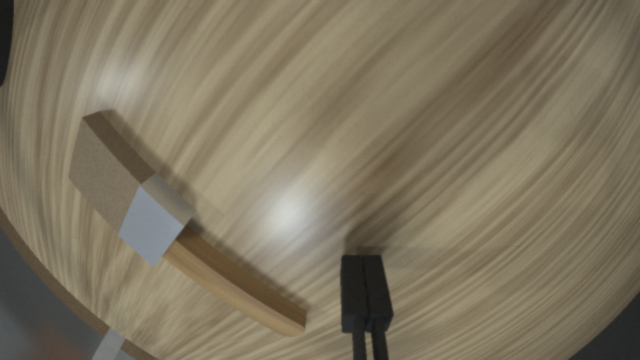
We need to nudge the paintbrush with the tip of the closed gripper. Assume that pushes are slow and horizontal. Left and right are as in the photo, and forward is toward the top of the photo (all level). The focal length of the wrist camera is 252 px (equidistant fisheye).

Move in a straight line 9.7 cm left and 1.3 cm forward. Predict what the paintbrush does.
It slides along with almost no turn.

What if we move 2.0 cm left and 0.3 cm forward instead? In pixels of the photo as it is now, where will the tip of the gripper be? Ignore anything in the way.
(315, 259)

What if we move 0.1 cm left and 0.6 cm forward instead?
(359, 255)

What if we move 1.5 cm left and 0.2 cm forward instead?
(325, 260)

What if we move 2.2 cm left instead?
(311, 264)
